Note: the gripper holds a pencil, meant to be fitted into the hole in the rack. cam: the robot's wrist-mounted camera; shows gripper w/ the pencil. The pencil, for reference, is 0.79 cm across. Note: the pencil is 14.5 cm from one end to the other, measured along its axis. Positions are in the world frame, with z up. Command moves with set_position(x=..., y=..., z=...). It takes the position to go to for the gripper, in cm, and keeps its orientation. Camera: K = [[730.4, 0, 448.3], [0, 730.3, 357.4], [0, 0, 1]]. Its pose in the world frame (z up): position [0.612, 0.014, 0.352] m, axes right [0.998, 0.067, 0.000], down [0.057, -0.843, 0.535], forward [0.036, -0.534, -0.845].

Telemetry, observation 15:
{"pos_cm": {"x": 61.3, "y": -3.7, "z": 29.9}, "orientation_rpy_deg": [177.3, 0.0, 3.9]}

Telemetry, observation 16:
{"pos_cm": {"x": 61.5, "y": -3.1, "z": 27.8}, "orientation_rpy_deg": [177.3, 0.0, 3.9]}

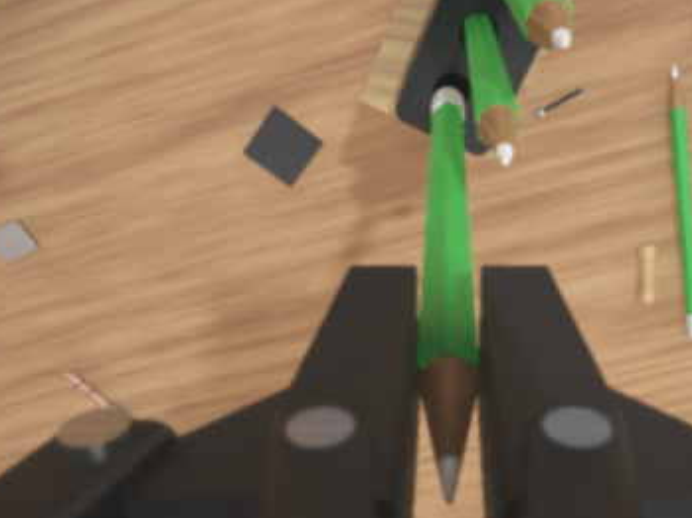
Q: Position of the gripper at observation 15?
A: {"x": 61.3, "y": -3.7, "z": 29.9}
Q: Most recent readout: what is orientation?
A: [177.3, 0.0, 3.9]
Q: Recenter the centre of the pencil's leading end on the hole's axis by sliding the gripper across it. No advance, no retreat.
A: set_position(x=61.6, y=-3.2, z=27.8)
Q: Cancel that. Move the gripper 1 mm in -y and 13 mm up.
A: set_position(x=61.5, y=-3.2, z=29.1)
